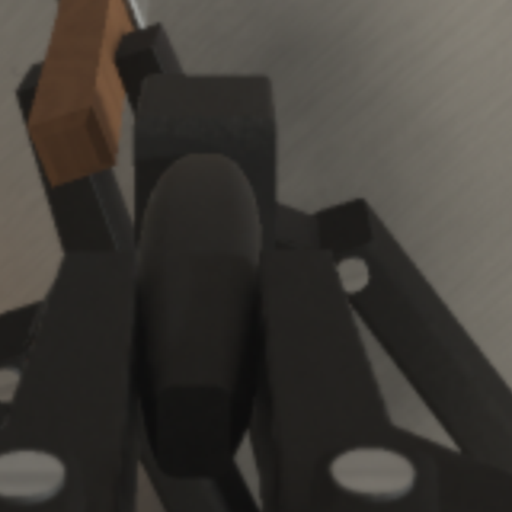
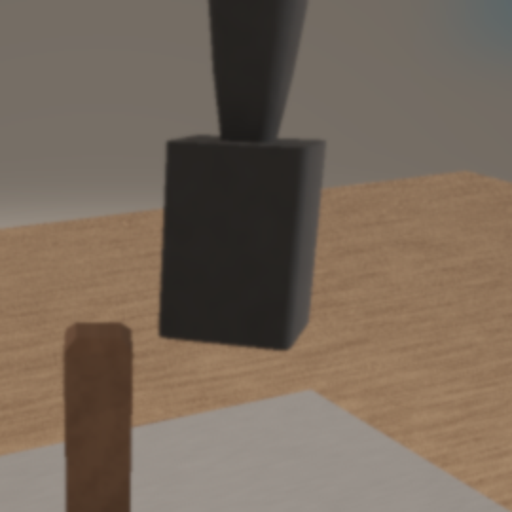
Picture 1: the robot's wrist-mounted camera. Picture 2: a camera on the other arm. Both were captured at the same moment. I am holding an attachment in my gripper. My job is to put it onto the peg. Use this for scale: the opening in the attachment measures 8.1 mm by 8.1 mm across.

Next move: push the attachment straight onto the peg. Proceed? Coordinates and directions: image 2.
Not yet. Swing the attachment's back end 7° to the near side, pivoting on its leading end. Twist it 19° counterclockwise, as seen from its back end. Move the attachment 15.4 mm left and 2.0 mm to the far side. Then push it straight on.
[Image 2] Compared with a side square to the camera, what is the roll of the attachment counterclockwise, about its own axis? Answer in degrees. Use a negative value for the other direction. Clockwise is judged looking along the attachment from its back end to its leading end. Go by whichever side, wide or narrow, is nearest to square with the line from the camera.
-11
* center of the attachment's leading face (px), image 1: [207, 136]
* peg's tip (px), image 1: [70, 151]
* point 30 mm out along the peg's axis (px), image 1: [49, 266]
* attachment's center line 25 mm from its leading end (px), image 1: [204, 200]
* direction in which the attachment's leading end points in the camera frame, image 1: [-0.02, -0.25, 0.97]
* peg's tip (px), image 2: [98, 329]
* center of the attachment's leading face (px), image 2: [235, 330]
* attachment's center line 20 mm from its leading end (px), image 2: [249, 142]
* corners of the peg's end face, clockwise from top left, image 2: [76, 322], [120, 322], [121, 337], [75, 337]
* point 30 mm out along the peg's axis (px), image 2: [98, 48]
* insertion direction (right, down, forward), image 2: [0.00, 0.89, 0.45]
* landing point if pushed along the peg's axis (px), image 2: [234, 339]
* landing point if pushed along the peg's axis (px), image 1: [207, 133]
